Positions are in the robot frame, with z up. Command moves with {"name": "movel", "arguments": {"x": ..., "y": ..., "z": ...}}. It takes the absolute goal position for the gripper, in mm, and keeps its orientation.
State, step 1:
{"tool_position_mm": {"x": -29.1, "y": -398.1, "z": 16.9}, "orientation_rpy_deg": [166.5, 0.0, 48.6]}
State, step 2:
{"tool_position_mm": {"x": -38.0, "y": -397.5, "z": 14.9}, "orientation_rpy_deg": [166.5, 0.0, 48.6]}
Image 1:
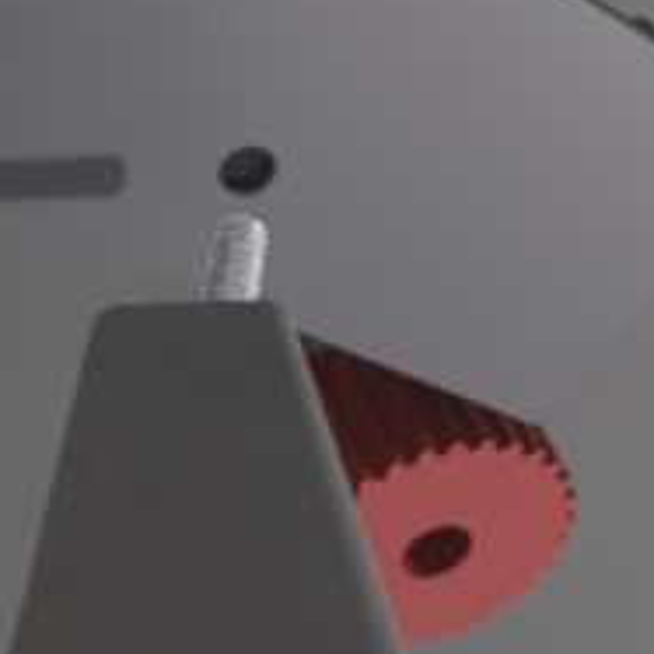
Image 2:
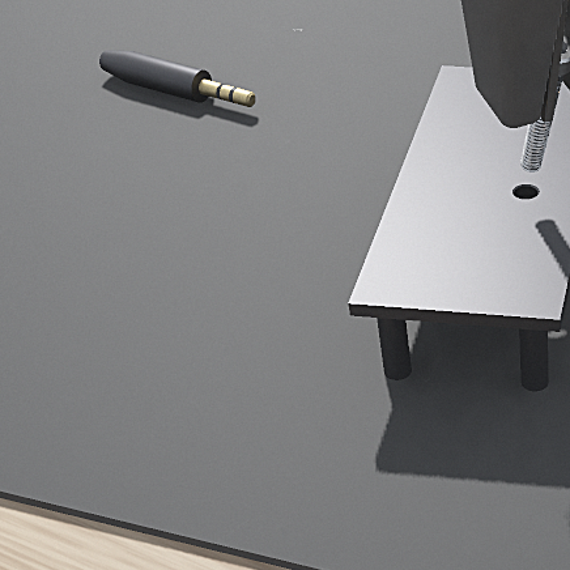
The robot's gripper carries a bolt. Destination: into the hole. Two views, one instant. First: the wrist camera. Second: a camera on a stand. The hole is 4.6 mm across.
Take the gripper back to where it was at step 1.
{"name": "movel", "arguments": {"x": -29.1, "y": -398.1, "z": 16.9}}
